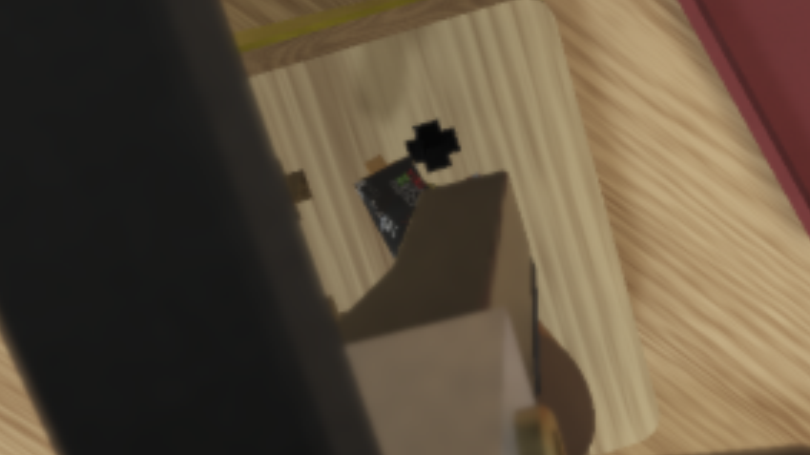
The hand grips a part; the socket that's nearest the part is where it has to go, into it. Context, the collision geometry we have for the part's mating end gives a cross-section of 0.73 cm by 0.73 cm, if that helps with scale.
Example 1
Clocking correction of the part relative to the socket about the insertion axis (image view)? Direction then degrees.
CW 9 deg
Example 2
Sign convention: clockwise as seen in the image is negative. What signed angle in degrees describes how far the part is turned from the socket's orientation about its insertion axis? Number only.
9
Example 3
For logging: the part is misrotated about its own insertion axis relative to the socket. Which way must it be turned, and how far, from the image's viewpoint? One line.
clockwise 9 degrees
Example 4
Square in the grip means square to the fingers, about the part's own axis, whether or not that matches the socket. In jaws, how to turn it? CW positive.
+9°
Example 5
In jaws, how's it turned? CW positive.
-9°
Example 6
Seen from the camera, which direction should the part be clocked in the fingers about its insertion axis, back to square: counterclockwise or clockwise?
clockwise
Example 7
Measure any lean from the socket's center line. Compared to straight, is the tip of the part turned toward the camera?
No
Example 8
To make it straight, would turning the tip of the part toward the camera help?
Yes
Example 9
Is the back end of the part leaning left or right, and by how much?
Right, 10°
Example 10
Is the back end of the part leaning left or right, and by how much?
Right, 10°
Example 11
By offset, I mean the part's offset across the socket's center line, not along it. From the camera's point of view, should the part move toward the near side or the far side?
Toward the near side.
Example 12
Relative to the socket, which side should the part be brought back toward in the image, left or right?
Right
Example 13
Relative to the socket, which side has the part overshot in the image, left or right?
Left
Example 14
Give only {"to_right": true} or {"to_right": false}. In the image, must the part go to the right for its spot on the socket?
{"to_right": true}
